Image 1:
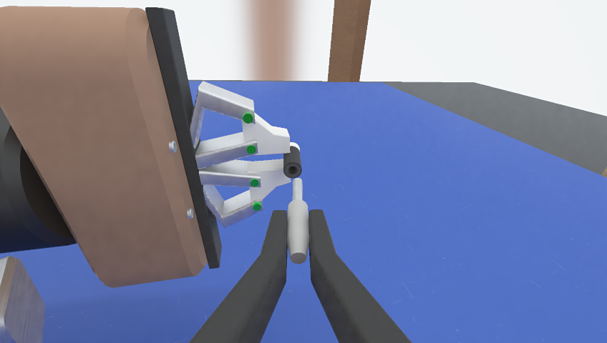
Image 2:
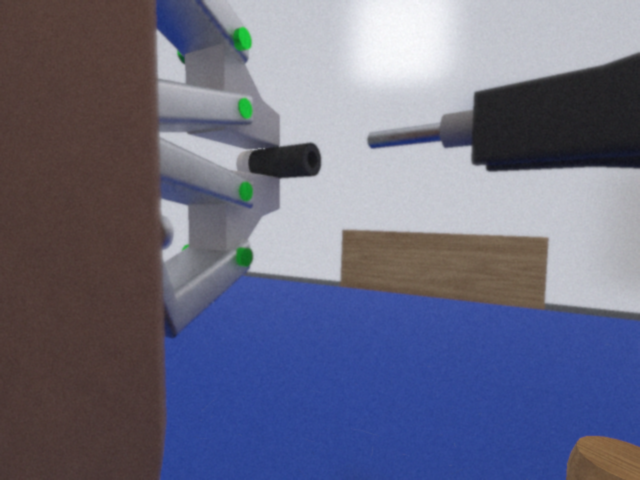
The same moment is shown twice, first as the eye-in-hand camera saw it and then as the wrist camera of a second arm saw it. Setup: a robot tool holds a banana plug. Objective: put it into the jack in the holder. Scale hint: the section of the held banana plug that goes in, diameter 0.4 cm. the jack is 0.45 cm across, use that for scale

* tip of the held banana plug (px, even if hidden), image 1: (297, 181)
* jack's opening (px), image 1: (292, 170)
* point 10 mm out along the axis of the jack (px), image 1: (293, 181)
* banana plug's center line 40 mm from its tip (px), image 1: (298, 254)
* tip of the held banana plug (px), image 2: (369, 140)
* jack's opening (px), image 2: (312, 159)
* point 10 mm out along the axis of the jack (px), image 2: (345, 156)
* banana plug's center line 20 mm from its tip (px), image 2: (455, 130)
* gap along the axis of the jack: 0.0156 m
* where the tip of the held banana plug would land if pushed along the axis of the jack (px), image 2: (316, 147)
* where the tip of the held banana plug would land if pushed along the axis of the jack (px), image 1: (296, 163)
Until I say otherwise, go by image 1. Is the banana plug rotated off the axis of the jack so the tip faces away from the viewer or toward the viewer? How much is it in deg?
toward, 0.2°
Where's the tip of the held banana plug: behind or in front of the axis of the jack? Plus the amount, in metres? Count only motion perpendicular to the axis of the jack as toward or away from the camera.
in front, 0.0033 m
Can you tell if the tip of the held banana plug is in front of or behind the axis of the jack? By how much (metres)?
in front, 0.0033 m
